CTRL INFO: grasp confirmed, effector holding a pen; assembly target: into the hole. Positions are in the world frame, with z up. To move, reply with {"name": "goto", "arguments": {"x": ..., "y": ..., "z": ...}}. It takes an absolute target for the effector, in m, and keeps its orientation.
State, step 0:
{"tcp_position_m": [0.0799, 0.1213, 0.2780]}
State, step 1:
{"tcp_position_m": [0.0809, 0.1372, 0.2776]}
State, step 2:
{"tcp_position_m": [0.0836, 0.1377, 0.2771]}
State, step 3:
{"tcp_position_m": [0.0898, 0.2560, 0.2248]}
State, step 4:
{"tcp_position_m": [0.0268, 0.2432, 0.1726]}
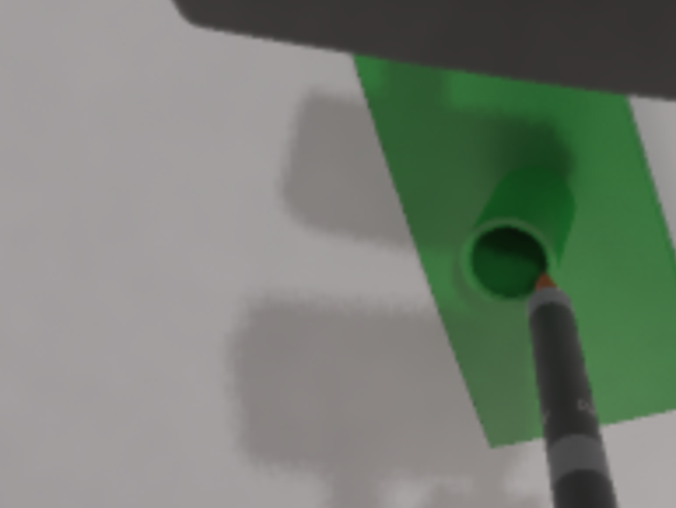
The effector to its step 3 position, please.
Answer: {"name": "goto", "arguments": {"x": 0.0898, "y": 0.2560, "z": 0.2248}}
